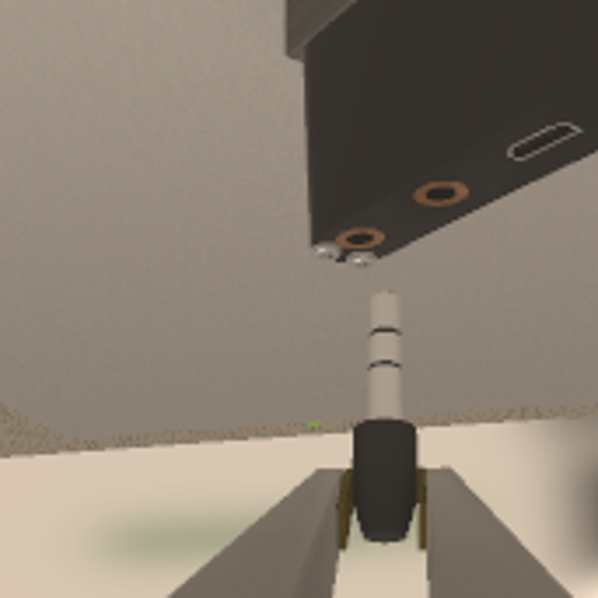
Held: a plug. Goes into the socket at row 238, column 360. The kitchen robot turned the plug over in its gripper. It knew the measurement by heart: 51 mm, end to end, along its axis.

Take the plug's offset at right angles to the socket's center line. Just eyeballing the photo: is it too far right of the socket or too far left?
It's too far right.
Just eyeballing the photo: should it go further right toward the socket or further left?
It should go further left.
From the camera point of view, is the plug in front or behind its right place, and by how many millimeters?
In front, 14.9 mm
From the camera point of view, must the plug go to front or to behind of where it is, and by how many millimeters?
To behind, 14.9 mm
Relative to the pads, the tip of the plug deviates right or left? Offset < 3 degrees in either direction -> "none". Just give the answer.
none
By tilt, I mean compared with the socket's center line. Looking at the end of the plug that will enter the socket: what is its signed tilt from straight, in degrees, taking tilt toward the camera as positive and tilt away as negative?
-12°
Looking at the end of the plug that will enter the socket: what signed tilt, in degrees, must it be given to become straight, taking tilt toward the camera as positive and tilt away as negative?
12°
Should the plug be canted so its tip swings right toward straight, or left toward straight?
Left
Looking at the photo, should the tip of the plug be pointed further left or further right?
It should be pointed further left.
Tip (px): [385, 296]
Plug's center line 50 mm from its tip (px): [384, 531]
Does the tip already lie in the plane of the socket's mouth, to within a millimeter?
No
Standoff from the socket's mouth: 20.0 mm
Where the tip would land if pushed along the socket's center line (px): [378, 209]
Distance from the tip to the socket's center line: 15.6 mm
